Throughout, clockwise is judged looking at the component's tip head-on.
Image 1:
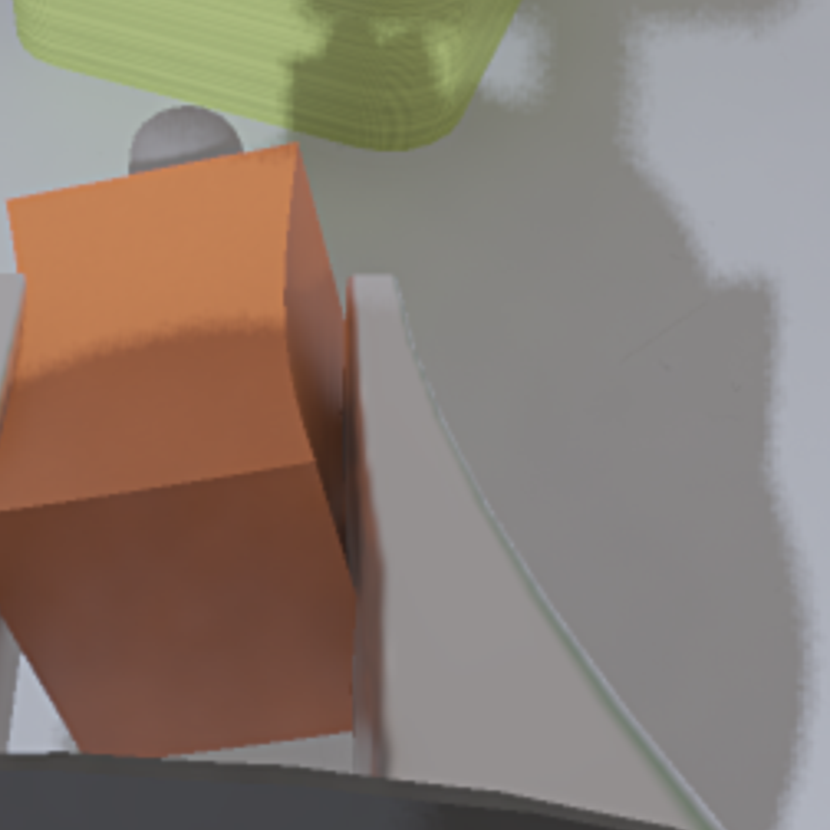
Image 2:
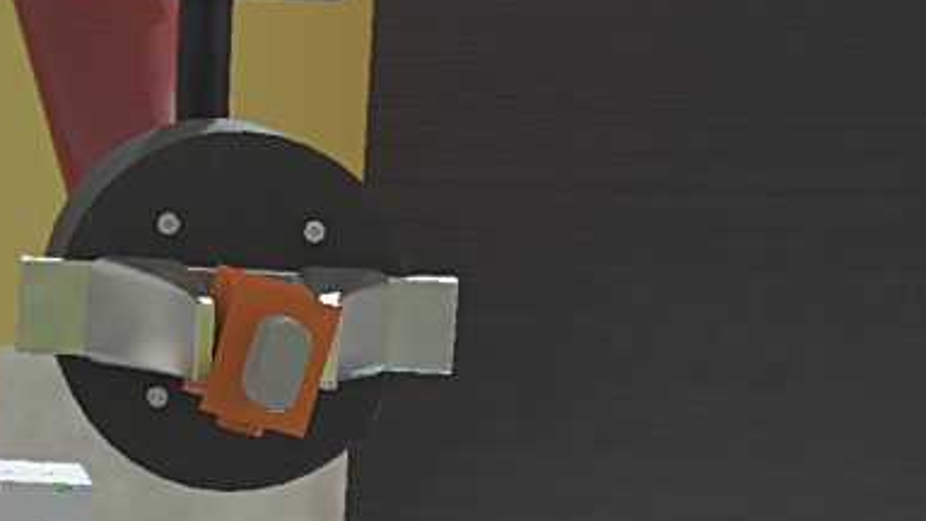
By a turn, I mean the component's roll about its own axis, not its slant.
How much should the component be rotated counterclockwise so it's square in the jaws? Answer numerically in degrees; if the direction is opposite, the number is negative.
12.7
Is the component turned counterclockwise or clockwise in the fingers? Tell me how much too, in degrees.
Clockwise, 12.7°
